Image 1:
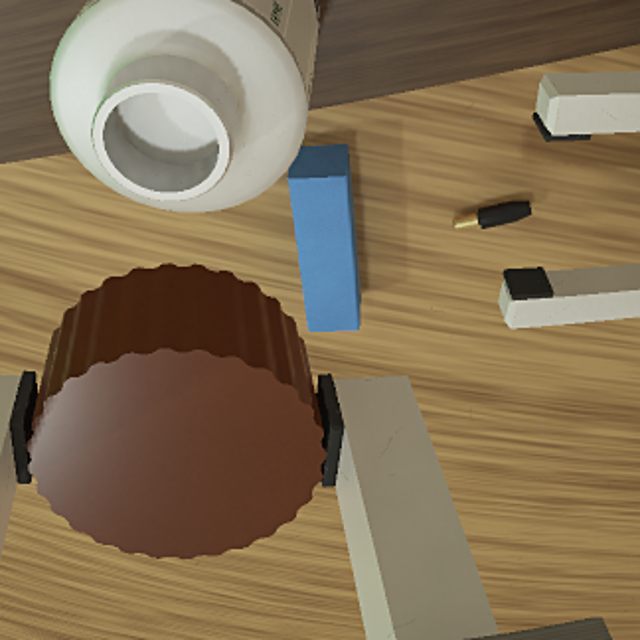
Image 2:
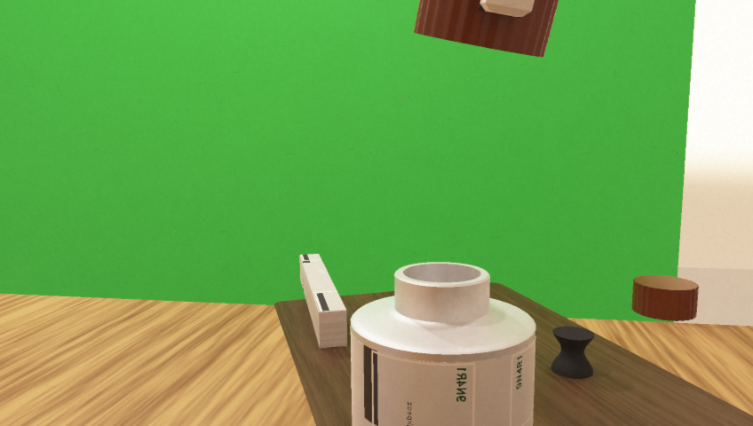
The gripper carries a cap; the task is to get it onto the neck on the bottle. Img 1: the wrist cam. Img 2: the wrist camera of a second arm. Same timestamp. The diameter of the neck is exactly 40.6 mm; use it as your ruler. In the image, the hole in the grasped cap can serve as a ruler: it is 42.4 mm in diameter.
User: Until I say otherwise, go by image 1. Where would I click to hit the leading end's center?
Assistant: (177, 373)

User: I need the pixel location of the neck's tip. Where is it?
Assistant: (160, 144)

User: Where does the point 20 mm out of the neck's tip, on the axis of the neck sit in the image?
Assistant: (143, 185)

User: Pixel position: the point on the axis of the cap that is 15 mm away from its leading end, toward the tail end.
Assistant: (176, 426)

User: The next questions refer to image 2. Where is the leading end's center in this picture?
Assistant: (477, 44)

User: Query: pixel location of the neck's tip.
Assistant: (441, 272)

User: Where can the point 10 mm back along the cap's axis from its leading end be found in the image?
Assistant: (484, 15)

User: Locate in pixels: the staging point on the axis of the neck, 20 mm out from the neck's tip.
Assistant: (442, 226)

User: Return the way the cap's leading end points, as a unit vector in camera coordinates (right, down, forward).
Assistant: [-0.17, 0.93, 0.33]

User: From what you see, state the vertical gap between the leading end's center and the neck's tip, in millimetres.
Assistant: 91.1

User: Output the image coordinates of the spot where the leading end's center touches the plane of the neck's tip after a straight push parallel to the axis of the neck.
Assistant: (474, 287)

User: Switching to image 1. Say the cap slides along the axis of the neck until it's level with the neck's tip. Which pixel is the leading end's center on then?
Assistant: (243, 119)

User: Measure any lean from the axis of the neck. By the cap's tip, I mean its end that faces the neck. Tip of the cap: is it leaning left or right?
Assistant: Left.

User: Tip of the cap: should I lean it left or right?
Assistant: Right.

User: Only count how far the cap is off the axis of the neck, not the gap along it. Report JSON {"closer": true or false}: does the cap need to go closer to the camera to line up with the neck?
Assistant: {"closer": false}

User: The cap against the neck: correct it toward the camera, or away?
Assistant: away

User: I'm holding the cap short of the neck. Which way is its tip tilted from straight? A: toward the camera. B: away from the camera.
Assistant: B

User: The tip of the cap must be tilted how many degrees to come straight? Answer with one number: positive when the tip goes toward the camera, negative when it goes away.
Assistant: +14°

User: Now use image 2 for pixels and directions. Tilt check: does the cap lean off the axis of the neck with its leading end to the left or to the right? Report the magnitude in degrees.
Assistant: 12 deg left

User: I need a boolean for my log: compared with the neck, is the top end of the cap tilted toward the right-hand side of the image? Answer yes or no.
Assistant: yes
